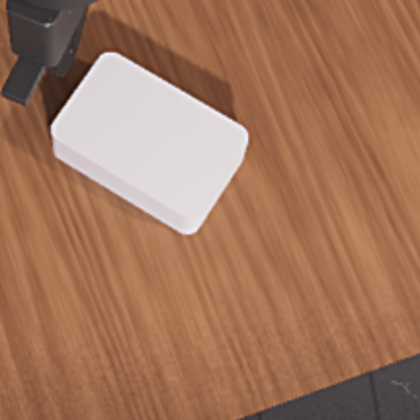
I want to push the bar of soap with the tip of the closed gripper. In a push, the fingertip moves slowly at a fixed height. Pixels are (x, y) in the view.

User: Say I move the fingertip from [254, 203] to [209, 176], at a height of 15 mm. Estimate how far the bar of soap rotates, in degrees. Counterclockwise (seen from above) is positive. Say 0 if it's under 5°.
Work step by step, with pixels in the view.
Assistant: In the view, it goes mostly left.
The center of mass is at [148, 142].
The push's line passes through the center of mass.
Pushing left, through the center of mass, slides it with almost no turn.
Answer: 0
